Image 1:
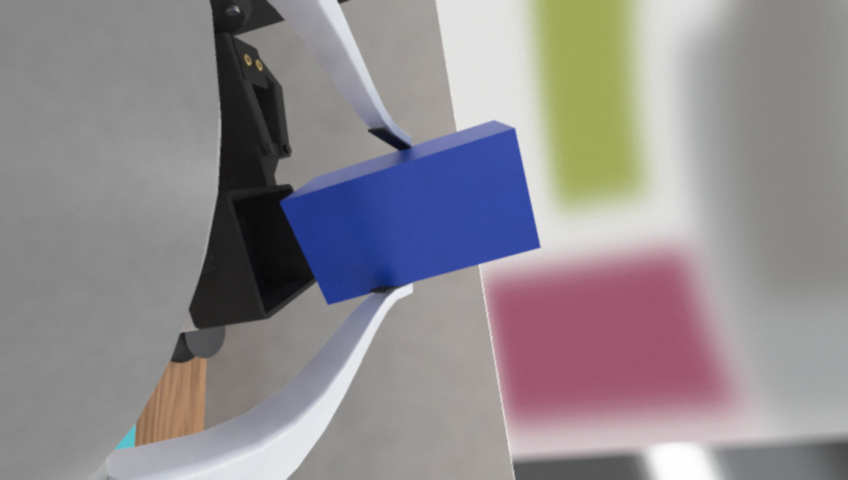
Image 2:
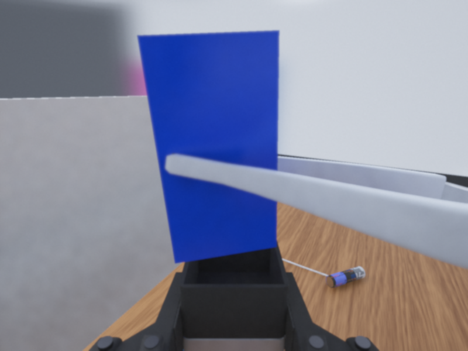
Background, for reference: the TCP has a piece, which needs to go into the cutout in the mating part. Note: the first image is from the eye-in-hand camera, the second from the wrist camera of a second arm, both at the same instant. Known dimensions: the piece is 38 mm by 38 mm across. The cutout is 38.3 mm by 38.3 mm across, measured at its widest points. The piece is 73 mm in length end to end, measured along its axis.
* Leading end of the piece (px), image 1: [321, 235]
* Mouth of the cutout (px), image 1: [279, 244]
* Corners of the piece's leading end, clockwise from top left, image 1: [279, 201], [316, 176], [351, 259], [327, 305]
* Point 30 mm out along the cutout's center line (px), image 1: [358, 229]
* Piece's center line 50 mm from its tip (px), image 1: [451, 197]
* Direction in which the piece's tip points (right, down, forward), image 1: [-0.95, 0.27, 0.13]
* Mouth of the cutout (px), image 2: [233, 254]
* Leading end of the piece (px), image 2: [219, 227]
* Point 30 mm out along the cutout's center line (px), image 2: [233, 191]
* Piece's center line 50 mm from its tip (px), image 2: [210, 109]
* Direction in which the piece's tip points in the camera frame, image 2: [0.05, 0.92, 0.39]
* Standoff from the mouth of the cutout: 14 mm
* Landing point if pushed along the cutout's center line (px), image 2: [220, 254]
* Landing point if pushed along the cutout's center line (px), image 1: [288, 241]

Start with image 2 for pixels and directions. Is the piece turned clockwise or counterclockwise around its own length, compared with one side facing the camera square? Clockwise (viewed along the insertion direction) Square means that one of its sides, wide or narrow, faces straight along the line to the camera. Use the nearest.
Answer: Counterclockwise

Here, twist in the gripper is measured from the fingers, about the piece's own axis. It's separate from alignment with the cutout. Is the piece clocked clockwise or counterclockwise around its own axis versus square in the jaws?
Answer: Counterclockwise

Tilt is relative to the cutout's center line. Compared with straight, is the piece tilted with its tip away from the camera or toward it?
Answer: It's tilted with its tip away from the camera.

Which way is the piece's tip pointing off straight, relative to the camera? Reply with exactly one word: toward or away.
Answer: away

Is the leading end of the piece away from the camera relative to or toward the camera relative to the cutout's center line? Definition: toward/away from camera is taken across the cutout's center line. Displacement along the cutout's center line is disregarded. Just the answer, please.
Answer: Away

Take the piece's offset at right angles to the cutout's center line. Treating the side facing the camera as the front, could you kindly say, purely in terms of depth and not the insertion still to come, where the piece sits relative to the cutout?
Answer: Behind it

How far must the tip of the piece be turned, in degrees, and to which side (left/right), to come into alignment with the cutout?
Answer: 3 degrees, left

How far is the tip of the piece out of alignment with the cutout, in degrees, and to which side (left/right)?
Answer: 3 degrees, right

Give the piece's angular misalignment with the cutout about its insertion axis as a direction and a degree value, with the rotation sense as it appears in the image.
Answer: anticlockwise 11 deg

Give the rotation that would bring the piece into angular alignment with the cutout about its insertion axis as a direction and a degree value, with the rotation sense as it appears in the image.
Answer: clockwise 11 deg

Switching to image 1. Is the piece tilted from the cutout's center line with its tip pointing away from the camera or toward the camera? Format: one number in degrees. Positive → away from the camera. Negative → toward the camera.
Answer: -2

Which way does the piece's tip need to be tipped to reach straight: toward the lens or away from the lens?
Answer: Away from the lens, by 2°.
